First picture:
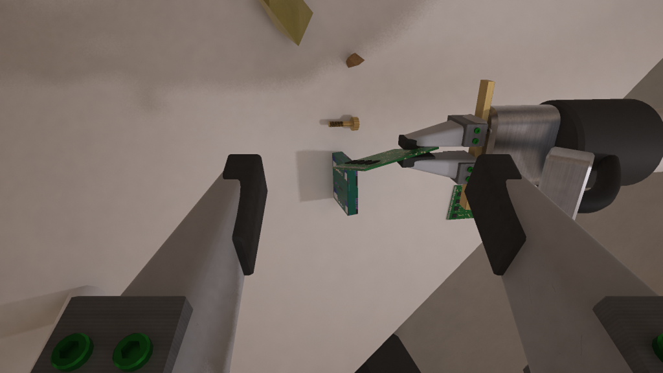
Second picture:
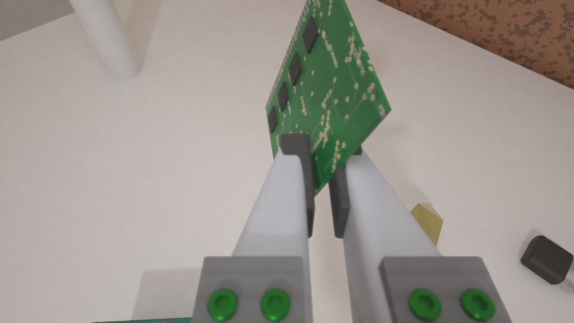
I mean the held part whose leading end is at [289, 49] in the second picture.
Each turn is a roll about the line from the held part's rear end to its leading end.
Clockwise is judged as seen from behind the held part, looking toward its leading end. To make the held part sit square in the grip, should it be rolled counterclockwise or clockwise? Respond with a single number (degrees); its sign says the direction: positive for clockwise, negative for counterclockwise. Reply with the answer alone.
-19
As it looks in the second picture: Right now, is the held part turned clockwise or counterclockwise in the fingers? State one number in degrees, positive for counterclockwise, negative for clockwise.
-19
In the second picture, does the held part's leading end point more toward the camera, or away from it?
away
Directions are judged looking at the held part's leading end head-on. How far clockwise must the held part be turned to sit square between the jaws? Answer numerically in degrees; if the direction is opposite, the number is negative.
19
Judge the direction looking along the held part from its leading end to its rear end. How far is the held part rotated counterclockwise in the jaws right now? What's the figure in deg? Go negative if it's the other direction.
19
